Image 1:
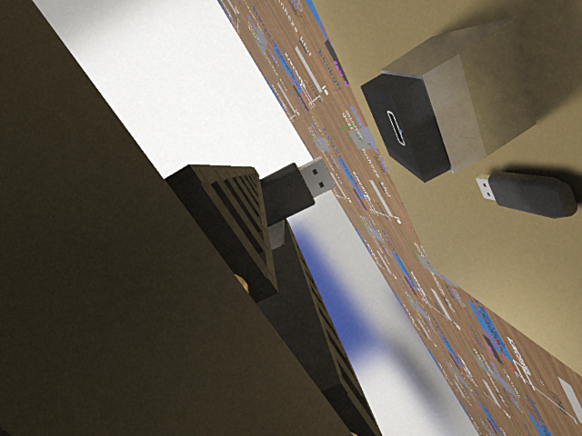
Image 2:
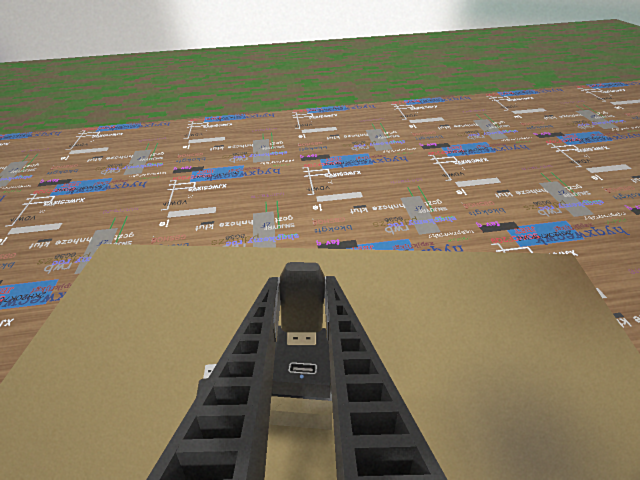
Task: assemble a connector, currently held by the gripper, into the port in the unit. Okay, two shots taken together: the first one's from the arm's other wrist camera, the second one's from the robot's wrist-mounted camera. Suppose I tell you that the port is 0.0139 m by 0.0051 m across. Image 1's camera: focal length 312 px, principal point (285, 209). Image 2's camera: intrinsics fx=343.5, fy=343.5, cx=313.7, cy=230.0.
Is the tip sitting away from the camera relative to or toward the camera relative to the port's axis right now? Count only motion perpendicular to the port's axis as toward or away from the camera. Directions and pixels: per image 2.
toward
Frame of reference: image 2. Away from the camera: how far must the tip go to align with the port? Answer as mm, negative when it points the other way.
9
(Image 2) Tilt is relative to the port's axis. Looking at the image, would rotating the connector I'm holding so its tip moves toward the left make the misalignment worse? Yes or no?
Yes
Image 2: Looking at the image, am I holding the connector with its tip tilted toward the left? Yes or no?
Yes
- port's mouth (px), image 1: (396, 128)
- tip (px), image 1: (328, 171)
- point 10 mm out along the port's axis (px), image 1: (373, 140)
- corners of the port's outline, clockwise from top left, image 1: (387, 112), (392, 114), (404, 144), (399, 141)
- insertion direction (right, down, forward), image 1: [0.87, -0.47, -0.16]
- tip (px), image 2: (301, 341)
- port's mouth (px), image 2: (302, 368)
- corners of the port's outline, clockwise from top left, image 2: (291, 363), (315, 365), (315, 373), (289, 371)
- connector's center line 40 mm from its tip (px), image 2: (302, 275)
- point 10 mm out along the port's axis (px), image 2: (302, 356)
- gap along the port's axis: 32 mm
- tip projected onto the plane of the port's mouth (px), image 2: (303, 383)
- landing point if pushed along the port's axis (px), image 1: (404, 129)
